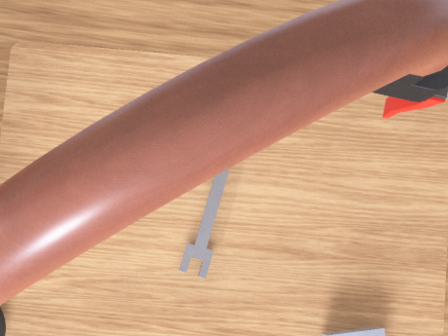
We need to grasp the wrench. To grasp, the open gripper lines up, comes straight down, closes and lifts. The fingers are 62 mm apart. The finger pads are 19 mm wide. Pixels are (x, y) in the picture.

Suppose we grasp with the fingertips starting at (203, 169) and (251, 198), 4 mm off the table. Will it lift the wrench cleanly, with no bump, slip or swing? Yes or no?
Yes
